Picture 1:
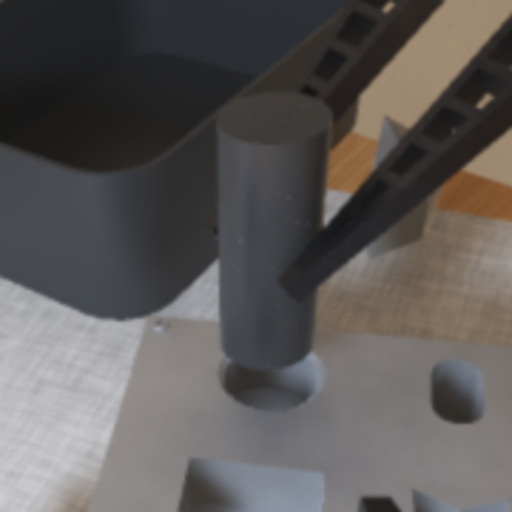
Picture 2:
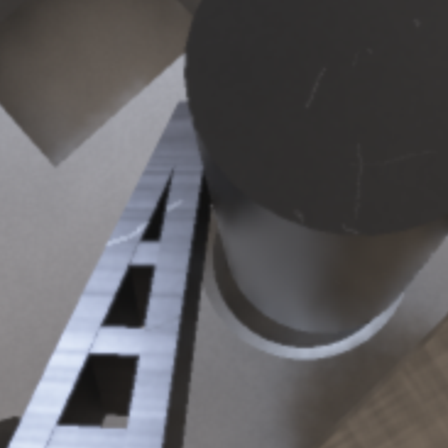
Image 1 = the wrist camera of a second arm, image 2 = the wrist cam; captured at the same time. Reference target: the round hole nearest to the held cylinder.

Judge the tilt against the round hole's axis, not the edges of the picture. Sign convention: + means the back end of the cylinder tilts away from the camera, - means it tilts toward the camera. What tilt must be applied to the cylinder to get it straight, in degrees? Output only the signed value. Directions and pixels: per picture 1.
-2.9

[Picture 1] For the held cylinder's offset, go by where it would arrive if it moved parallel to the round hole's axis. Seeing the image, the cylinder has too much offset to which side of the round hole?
The left

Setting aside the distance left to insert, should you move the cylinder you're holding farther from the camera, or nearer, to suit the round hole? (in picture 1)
Nearer

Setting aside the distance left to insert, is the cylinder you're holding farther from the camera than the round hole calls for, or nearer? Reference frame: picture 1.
Farther
